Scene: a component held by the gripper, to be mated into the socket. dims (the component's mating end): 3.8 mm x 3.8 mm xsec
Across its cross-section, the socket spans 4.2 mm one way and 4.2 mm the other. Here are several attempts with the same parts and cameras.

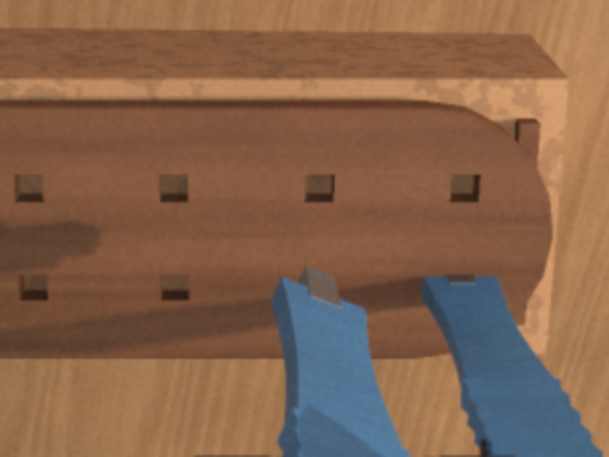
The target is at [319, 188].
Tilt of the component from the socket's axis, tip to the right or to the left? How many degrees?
0 degrees

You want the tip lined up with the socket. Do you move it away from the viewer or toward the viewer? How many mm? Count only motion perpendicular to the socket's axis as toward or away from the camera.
3.2 mm toward

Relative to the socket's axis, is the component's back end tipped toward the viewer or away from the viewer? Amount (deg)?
0 degrees
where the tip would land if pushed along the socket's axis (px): [300, 214]
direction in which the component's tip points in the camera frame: [0.00, -0.30, 0.95]

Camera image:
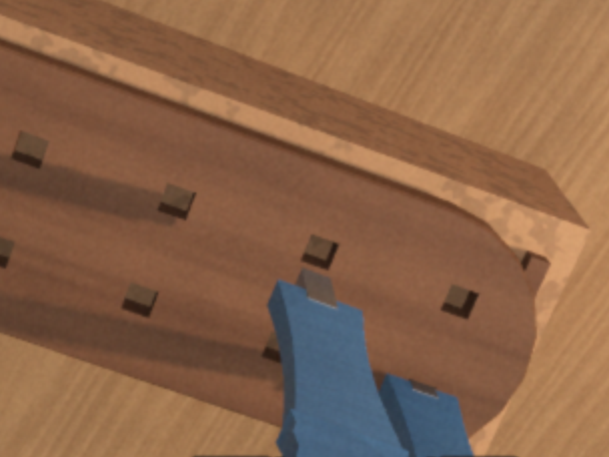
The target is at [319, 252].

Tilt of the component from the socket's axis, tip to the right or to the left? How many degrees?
0 degrees

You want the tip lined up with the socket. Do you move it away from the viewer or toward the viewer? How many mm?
2.0 mm away

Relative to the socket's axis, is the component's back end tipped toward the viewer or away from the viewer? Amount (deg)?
0 degrees
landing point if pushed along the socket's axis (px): [301, 242]
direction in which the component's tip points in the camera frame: [0.00, -0.30, 0.95]

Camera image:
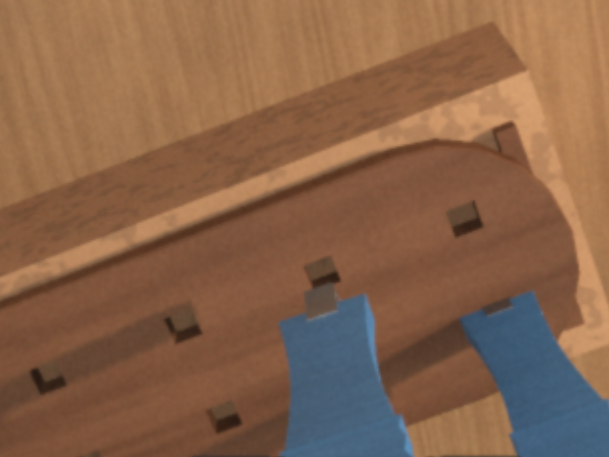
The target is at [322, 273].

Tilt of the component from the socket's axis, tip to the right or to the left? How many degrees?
1 degree right

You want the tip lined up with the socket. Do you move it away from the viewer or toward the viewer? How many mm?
3.4 mm away

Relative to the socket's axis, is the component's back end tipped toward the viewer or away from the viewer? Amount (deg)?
2 degrees toward
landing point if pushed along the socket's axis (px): [312, 251]
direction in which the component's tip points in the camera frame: [0.03, -0.27, 0.96]

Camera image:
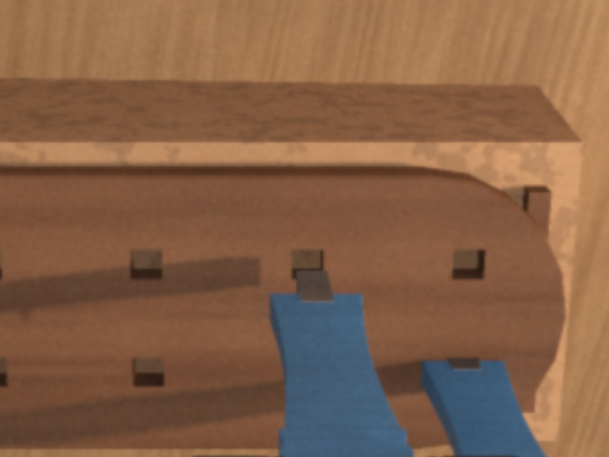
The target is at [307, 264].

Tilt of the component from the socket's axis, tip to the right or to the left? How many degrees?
0 degrees

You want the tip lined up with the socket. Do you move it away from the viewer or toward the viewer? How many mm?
0.0 mm

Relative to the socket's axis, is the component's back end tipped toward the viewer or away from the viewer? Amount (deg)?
0 degrees
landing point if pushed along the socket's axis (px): [307, 264]
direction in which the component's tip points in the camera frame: [0.00, -0.30, 0.95]

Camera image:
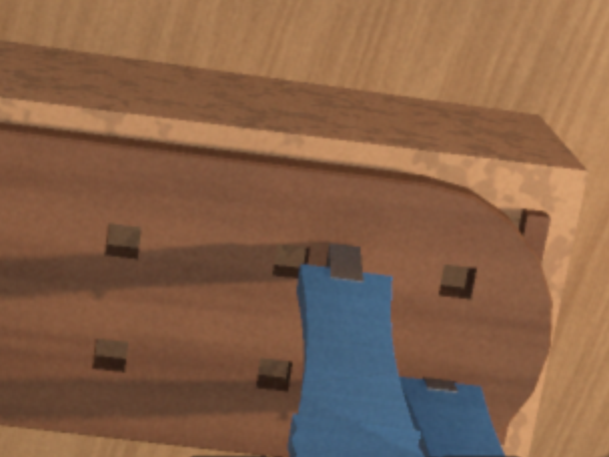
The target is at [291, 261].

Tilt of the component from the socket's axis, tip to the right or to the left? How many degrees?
5 degrees right

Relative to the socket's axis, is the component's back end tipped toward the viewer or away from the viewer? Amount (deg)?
4 degrees away
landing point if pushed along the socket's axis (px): [342, 257]
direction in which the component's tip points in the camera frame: [0.06, -0.36, 0.93]

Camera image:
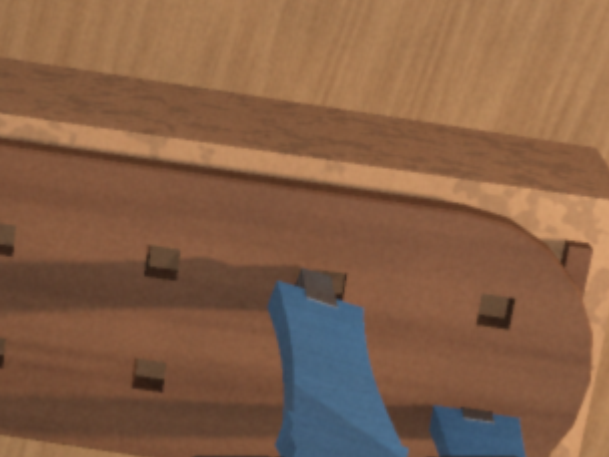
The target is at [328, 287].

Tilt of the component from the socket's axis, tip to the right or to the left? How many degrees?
5 degrees left

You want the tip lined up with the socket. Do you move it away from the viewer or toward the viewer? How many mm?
0.3 mm away

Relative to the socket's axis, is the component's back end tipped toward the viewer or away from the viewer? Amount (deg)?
3 degrees away
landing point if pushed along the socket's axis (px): [310, 284]
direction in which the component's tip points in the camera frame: [0.00, -0.30, 0.95]

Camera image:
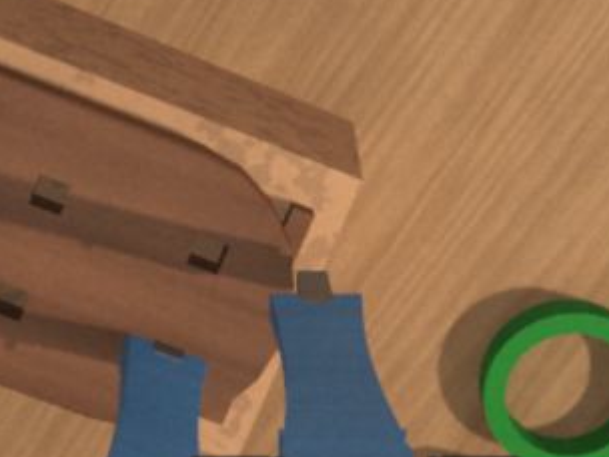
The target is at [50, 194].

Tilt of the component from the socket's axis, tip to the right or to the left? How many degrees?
0 degrees

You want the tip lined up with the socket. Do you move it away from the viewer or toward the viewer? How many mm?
8.1 mm toward

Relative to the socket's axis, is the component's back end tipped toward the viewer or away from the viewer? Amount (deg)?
0 degrees
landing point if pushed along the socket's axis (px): [310, 279]
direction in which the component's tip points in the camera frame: [0.00, -0.30, 0.95]
